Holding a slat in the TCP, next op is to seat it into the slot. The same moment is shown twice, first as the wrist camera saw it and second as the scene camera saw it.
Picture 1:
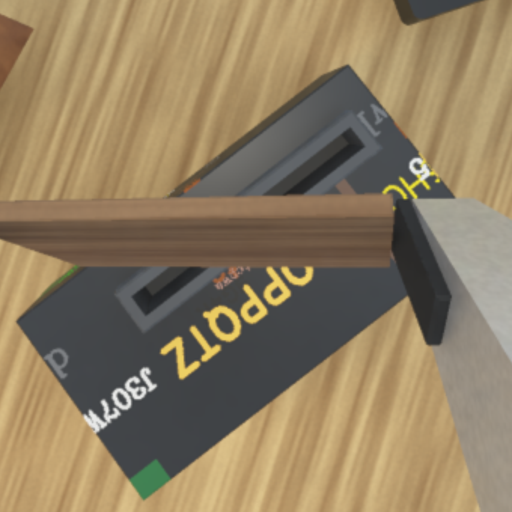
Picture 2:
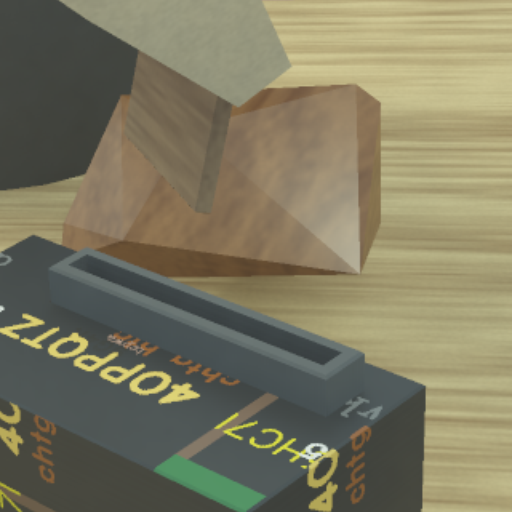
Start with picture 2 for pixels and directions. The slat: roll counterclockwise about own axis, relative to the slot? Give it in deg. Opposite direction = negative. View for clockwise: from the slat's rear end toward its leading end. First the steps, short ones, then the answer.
Across its leading end, its midline runs from (155, 170) to (170, 172)
Matched to the slot, that would run from (158, 171) to (168, 170)
So it's rolled about 37° clockwise
Answer: -37

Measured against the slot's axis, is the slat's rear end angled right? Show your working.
Leading end at (163, 171)
10 mm back along its center line: (177, 95)
If it were straight, that would be at (159, 100)
The difference has a component of 18.1 px right
At about 7.87 px/mm, that's 18.1 / 7.87 = 2.3 mm
Its rear end leans asin(2.3 / 10) = 13° that way, so its leading end points left
Answer: Yes

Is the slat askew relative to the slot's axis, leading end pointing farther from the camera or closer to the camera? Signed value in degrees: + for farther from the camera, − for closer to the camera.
-14

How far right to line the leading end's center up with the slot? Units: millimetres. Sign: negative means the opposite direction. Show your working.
Leading end at (163, 171), slot at (197, 306)
Gap along the axis ≈ 18.7 mm
Pushed straight in, it lands at (169, 296)
Its miss has a component of 27.0 px left
Scale that way ≈ 7.48 px/mm
Offset = 27.0 / 7.48 = 3.6 mm
Answer: 3.6
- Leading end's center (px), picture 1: (228, 259)
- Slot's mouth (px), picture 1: (248, 221)
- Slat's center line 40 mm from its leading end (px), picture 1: (157, 208)
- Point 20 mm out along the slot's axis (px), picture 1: (255, 238)
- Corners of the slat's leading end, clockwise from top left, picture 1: (82, 252), (388, 251), (389, 267), (81, 266)
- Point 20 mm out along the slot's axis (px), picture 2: (191, 171)
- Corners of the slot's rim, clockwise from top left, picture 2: (67, 264), (86, 254), (342, 352), (323, 365)
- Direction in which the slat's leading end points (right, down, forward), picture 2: [-0.15, 0.94, 0.31]
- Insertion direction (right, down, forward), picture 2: [0.11, 0.85, 0.51]
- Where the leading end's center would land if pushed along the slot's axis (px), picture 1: (225, 240)
